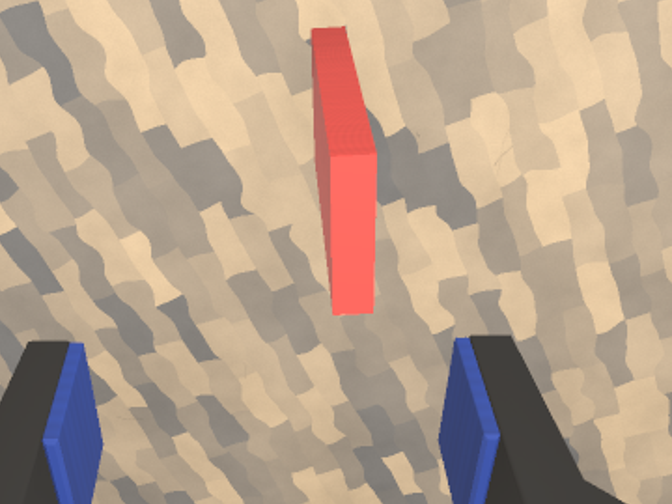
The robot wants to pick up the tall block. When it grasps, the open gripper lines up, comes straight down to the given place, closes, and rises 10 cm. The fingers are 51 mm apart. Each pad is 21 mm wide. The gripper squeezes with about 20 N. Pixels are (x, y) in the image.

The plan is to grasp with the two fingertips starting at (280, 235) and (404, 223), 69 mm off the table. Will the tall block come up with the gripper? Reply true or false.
true
